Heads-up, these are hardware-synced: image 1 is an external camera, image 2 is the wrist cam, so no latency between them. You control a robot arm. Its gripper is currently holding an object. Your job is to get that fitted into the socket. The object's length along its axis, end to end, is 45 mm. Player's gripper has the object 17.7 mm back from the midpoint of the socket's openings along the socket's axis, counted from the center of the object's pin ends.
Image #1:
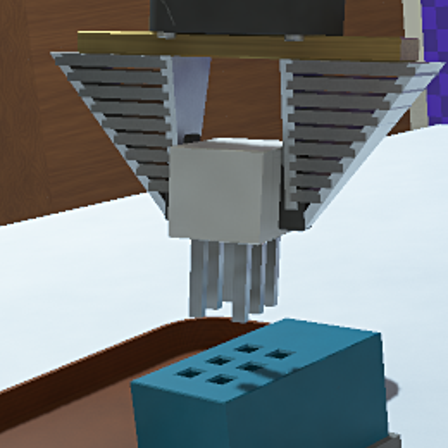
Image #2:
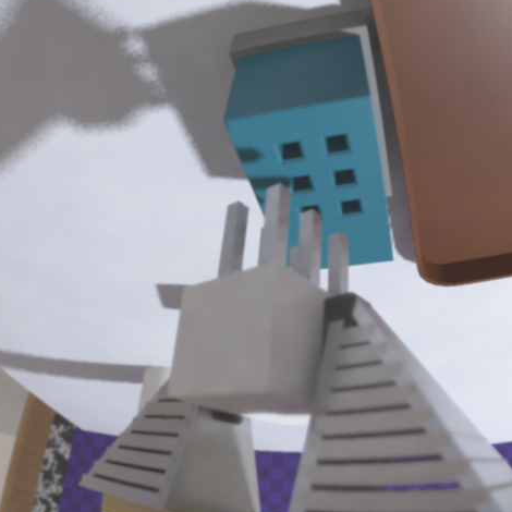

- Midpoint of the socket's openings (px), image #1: (235, 363)
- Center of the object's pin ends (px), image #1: (234, 310)
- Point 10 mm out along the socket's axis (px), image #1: (232, 329)
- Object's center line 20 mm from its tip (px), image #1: (237, 237)
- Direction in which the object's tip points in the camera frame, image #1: [-0.02, 0.98, 0.20]
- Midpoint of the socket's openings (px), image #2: (321, 182)
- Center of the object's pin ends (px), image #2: (290, 222)
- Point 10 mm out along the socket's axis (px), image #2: (322, 209)
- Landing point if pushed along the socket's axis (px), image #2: (293, 171)
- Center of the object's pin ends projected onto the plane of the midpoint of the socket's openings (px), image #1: (240, 372)
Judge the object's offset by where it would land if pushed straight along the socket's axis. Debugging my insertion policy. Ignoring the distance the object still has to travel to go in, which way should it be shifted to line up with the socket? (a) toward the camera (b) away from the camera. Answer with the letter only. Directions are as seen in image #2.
b
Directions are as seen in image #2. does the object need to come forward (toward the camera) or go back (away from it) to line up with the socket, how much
back, 3.7 mm
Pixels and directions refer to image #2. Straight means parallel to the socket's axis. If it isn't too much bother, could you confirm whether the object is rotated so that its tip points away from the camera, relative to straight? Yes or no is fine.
No
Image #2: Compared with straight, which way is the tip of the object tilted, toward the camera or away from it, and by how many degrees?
Toward the camera, 9°
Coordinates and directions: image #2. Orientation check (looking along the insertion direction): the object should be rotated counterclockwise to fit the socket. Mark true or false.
False
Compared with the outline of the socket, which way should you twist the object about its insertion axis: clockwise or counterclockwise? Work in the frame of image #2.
Twist it clockwise.
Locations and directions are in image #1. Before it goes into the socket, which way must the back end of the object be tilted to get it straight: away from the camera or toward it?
The back end must be tilted 4° toward the camera.
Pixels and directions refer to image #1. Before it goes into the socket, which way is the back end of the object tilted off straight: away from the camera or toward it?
The back end is tilted 4° away from the camera.
